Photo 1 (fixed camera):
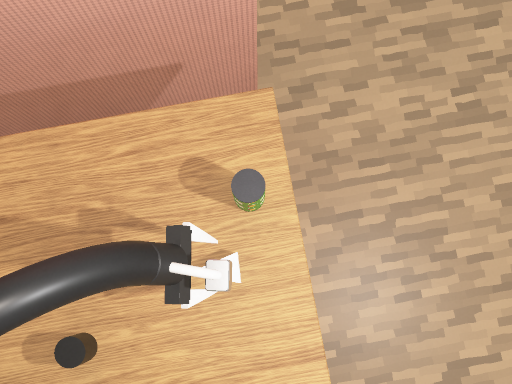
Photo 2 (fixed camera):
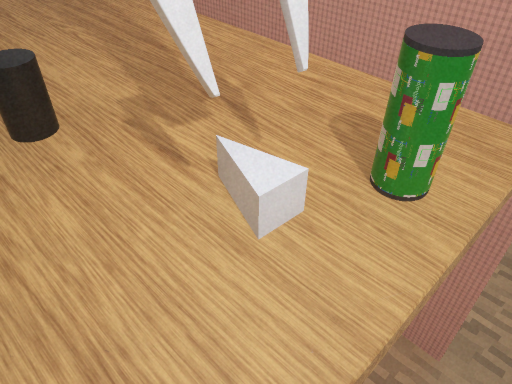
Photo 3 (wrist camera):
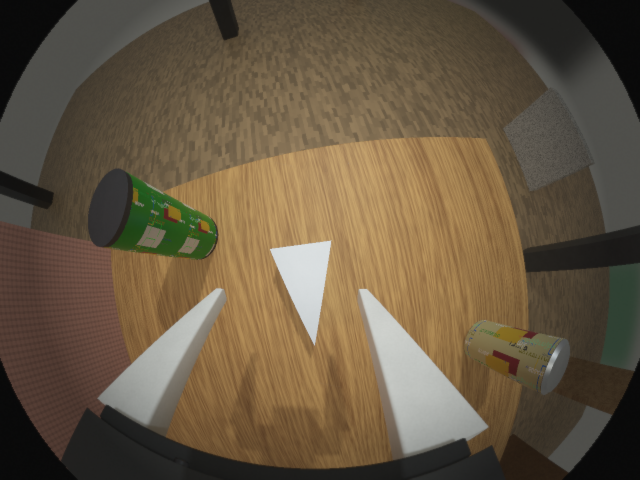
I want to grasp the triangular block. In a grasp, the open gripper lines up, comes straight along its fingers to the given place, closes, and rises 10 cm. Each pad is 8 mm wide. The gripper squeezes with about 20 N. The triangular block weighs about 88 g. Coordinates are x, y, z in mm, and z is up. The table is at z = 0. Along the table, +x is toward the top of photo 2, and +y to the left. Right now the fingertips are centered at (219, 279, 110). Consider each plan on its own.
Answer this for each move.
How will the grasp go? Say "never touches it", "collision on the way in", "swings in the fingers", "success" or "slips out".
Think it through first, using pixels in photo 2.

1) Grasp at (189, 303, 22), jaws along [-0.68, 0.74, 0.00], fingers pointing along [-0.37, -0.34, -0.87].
Open fingertips: (192, 227) and (261, 187)
Their height above the table: 22 mm
Way in: a finger hits the triangular block at (250, 154).
Answer: collision on the way in

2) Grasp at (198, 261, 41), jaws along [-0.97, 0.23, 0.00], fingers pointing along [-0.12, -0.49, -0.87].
Open fingertips: (274, 209) and (291, 153)
Their height above the table: 41 mm
Way in: clear.
The fingers overlap it by 6 mm from their tips.
They meet a corner or a slope.
That's too steep for friction to hold.
Answer: slips out

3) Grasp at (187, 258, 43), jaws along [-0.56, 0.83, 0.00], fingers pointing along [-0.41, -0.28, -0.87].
Open fingertips: (250, 204) and (325, 171)
Their height above the table: 43 mm
Way in: clear.
The fingers overlap it by 4 mm from their tips.
They meet a corner or a slope.
That's too steep for friction to hold.
Answer: slips out
